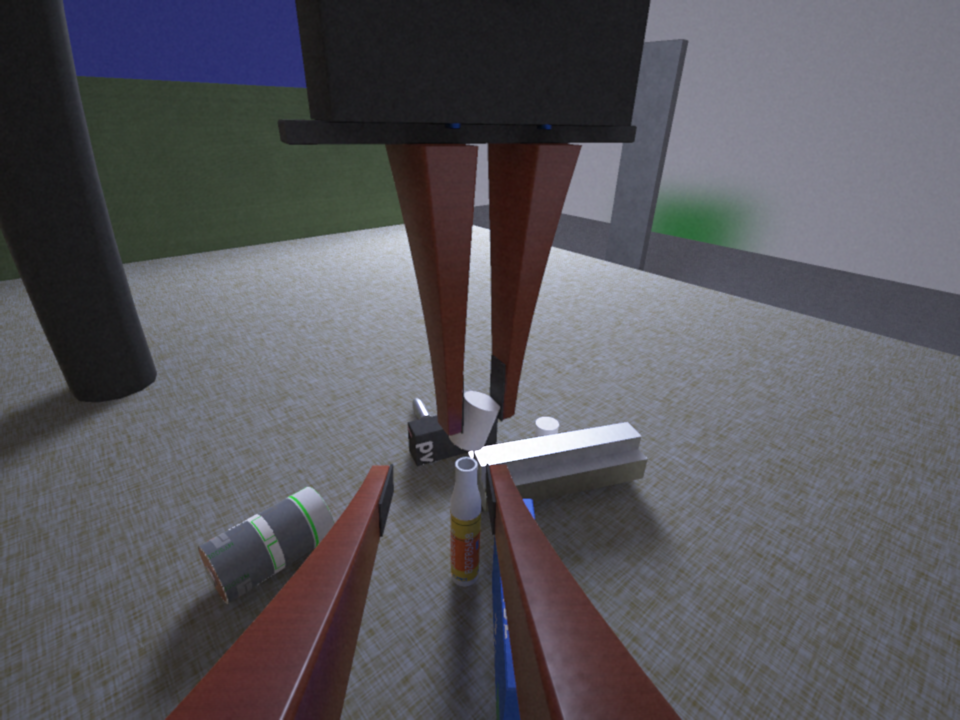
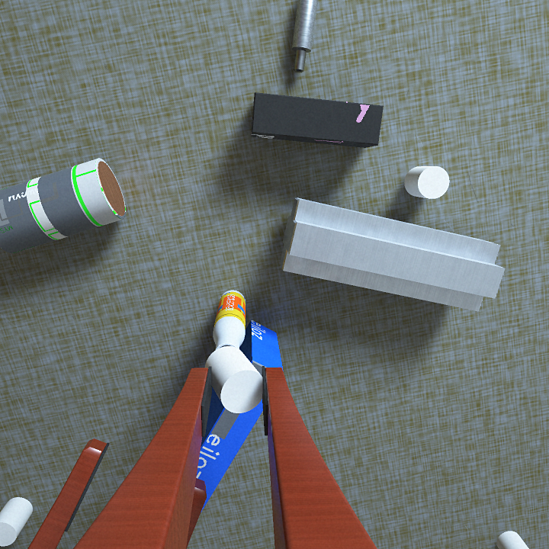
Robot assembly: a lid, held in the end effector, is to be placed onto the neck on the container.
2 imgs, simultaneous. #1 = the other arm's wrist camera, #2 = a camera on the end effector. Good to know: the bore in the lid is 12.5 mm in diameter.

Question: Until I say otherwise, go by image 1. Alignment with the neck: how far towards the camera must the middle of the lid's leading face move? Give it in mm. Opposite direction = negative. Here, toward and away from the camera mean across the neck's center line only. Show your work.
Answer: Image 1: leading end at x=465, y=440, neck at x=466, y=464
Image 2: leading end at x=225, y=365, neck at x=226, y=354
Let g be the gap along the axis, d the offset away from image 1's camera, and s the offset to the right in image 1
s ≈ -0.4 mm
In image 1 it looks 10.7 mm out along the axis: 0.76 g + 0.65 d = 10.7
In image 2 it looks 4.5 mm out along the axis: 0.39 g - 0.85 d + 0.34 s = 4.5
Solving: g = 13.5 mm, d = 0.7 mm
Answer: 0.7
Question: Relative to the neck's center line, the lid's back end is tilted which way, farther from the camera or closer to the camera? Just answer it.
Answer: Farther
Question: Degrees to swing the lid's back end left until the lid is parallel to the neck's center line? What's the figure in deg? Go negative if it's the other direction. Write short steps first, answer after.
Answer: Leading end at x=465, y=440
20 mm back along its center line: x=480, y=404
If it were straight, that would be at x=466, y=404
The difference has a component of 14.5 px right
At about 2.23 px/mm, that's 14.5 / 2.23 = 6.5 mm
Its back end leans asin(6.5 / 20) = 19° that way, so its leading end points left
Answer: 19
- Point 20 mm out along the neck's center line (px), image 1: x=466, y=430
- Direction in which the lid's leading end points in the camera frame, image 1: [-0.35, 0.88, 0.34]
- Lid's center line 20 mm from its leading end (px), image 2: x=241, y=389
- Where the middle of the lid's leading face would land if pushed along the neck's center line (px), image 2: x=226, y=352
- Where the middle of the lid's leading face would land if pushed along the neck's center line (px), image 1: x=465, y=463
